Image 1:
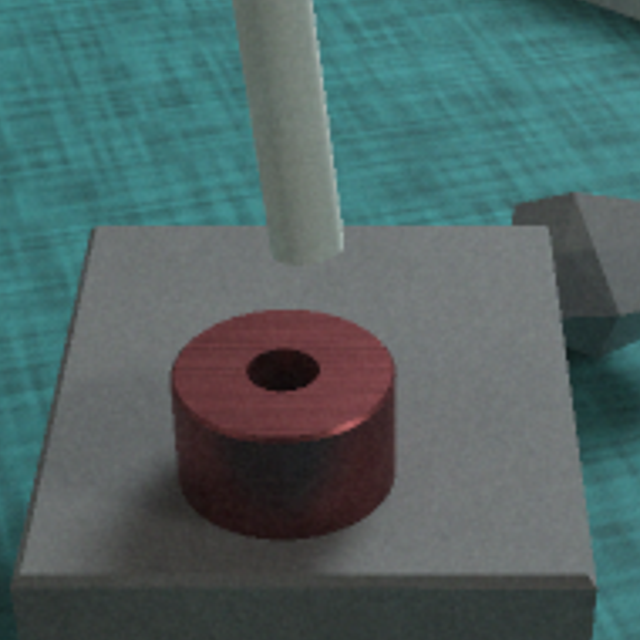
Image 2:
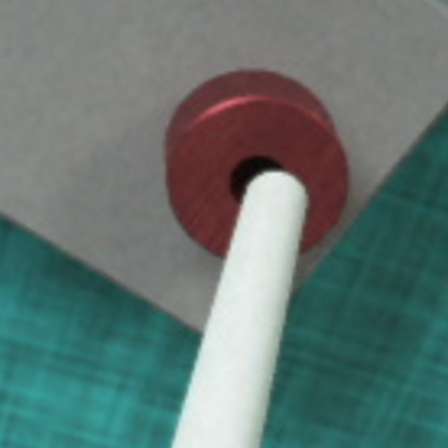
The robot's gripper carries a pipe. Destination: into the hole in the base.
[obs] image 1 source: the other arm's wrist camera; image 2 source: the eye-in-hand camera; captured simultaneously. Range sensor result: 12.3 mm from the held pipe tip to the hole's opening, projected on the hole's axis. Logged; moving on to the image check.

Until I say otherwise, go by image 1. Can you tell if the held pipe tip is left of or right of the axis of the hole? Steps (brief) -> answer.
Tip at (307, 249), hole at (283, 370)
Gap along the axis ≈ 12.3 mm
Pushed straight in, it lands at (311, 365)
Its miss has a component of 28.3 px right
Scale that way ≈ 10.98 px/mm
Offset = 28.3 / 10.98 = 2.6 mm
Answer: Right

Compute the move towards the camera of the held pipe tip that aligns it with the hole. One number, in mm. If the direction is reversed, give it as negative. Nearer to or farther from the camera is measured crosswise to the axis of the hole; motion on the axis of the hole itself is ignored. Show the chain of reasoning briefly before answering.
Image 1: tip at (307, 249), hole at (283, 370)
Image 2: tip at (276, 199), hole at (258, 182)
Let g be the gap along the axis, d the offset away from image 1's camera, and s the offset to the right in image 1
s ≈ 2.6 mm
In image 1 it looks 10.3 mm out along the axis: 0.82 g + 0.58 d - 0.01 s = 10.3
In image 2 it looks 2.2 mm out along the axis: 0.35 g - 0.66 d - 0.66 s = 2.2
Solving: g = 12.2 mm, d = 0.5 mm
Answer: 0.5

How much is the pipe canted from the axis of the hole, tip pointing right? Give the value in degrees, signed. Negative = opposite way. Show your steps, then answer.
Tip at (307, 249)
20 mm back along its center line: (275, 21)
If it were straight, that would be at (301, 32)
The difference has a component of 26.2 px left
At about 12.5 px/mm, that's 26.2 / 12.5 = 2.1 mm
Its rear end leans asin(2.1 / 20) = 6° that way, so its tip points right
Answer: 6

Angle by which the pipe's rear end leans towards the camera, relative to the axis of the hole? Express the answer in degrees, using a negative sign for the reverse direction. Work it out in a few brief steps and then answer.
If it were straight, the pipe would be seen about 58° from end-on
It's seen about 66° from end-on
Its rear end leans 66 - 58 = 8° away from the camera, so its tip points towards the camera
Answer: -8
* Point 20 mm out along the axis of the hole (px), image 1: (275, 174)
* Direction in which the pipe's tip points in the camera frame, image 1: [0.12, 0.82, 0.55]
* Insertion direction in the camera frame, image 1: [0.01, 0.75, 0.66]
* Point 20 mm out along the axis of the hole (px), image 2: (273, 248)
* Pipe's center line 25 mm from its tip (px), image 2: (252, 297)
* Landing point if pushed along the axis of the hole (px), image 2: (266, 162)

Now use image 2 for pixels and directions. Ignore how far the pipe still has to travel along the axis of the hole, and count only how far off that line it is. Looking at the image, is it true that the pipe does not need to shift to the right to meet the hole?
Yes

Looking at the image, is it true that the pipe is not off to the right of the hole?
No
